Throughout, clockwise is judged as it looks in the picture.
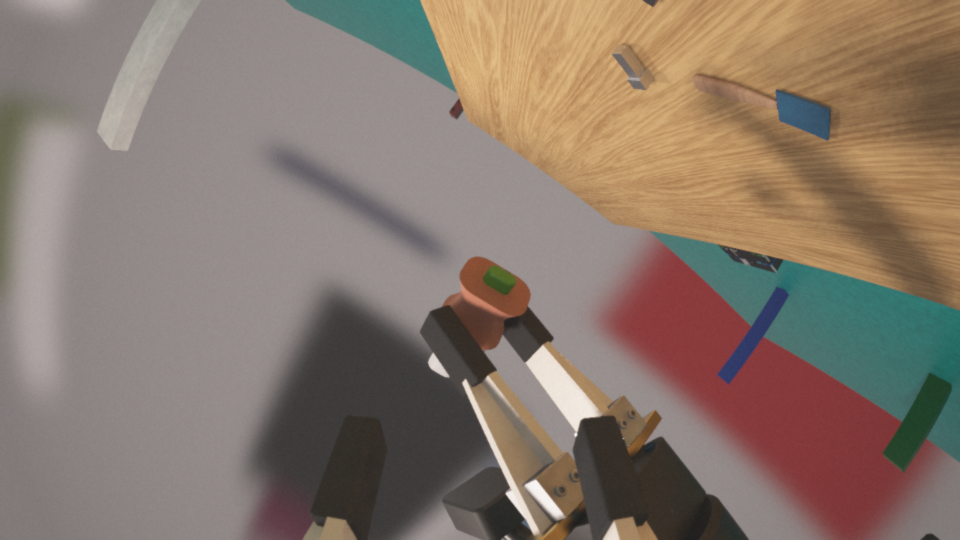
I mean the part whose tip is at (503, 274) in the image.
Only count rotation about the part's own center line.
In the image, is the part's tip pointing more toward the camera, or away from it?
Toward

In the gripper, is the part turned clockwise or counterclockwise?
Counterclockwise
